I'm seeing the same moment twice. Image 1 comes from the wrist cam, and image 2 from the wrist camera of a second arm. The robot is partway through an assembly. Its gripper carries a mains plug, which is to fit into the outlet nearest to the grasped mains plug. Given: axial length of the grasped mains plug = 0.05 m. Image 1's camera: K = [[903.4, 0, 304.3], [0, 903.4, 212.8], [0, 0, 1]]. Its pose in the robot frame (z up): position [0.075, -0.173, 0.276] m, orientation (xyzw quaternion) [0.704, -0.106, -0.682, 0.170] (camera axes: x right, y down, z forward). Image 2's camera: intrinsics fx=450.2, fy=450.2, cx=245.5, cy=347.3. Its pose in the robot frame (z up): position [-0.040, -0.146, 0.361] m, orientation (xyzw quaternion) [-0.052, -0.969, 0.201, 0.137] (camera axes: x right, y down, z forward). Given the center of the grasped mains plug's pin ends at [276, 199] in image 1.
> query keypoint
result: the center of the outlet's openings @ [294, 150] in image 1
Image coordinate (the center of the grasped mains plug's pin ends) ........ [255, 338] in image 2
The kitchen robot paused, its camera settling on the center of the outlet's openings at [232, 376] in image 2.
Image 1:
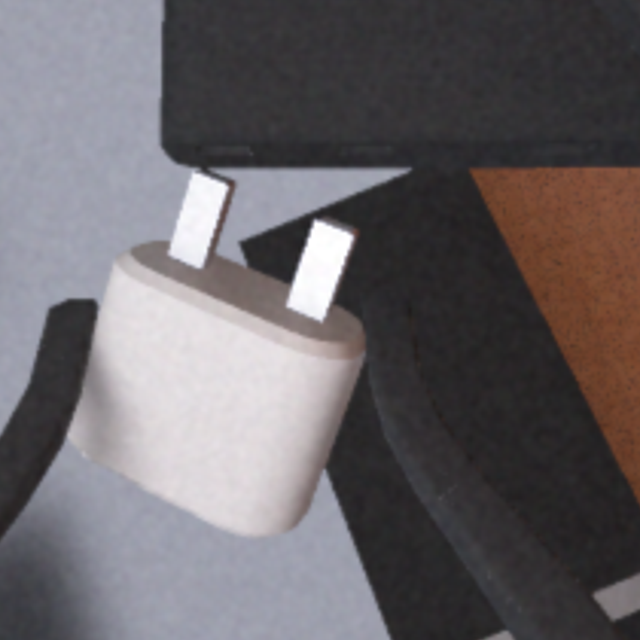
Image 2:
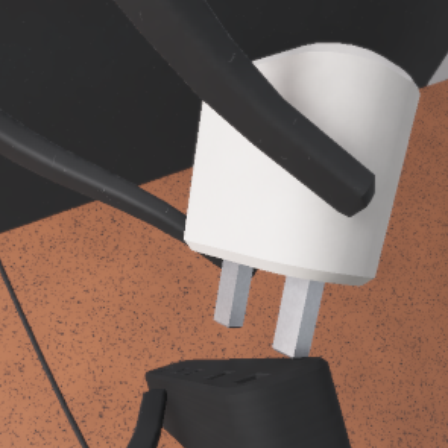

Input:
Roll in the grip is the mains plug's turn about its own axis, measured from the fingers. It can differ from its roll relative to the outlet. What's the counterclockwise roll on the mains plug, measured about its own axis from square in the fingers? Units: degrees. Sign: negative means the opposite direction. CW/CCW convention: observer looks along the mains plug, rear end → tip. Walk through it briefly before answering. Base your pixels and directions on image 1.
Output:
Across its tip, its midline runs from [199, 168] to [356, 231]
Square in the fingers, that would run from [191, 172] to [359, 225]
So it's rolled about 20° counterclockwise
Answer: 20

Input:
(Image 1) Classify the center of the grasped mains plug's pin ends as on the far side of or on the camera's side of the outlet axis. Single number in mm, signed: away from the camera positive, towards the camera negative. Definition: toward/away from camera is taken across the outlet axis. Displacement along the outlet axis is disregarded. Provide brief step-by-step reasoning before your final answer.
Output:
Image 1: tip at [276, 199], outlet at [294, 150]
Image 2: tip at [255, 338], outlet at [232, 376]
Let g be the gap along the axis, d the offset away from image 1's camera, and s the offset to the right in image 1
s ≈ -2.9 mm
In image 1 it looks 7.8 mm out along the axis: 0.98 g + 0.22 d = 7.8
In image 2 it looks 7.0 mm across the axis (right is positive): 0.97 d - 0.26 s = 7.0
Solving: g = 6.5 mm, d = 6.4 mm
Answer: 6.4

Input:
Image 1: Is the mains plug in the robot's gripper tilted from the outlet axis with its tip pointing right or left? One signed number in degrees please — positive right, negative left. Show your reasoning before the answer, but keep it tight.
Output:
Tip at [276, 199]
50 mm back along its center line: [186, 470]
If it were straight, that would be at [276, 523]
The difference has a component of 96.3 px left
At about 6.19 px/mm, that's 96.3 / 6.19 = 15.6 mm
Its rear end leans asin(15.6 / 50) = 18° that way, so its tip points right
Answer: 18

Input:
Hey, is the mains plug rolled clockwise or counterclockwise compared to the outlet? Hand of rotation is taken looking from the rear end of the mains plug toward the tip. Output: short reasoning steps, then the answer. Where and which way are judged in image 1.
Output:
Across its tip, its midline runs from [199, 168] to [356, 231]
Matched to the outlet, that would run from [192, 171] to [359, 227]
So it's rolled about 16° counterclockwise
Answer: counterclockwise

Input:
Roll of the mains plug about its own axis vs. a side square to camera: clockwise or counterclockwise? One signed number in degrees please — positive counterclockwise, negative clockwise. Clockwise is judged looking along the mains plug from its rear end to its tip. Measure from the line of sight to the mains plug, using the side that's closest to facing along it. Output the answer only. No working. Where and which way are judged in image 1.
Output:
17

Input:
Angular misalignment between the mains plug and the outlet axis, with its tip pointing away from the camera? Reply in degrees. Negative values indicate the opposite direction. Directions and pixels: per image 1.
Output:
-22

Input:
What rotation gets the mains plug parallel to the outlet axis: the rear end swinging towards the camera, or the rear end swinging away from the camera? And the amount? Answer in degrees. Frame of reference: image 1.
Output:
towards, 22°
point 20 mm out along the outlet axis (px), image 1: [294, 279]
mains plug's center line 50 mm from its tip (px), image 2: [304, 82]
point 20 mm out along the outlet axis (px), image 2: [206, 286]
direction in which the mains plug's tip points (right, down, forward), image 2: [-0.17, 0.95, 0.24]
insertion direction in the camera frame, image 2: [0.27, 0.96, 0.06]
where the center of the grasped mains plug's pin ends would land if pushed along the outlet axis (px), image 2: [264, 367]
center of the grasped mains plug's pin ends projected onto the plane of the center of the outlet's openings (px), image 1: [276, 159]
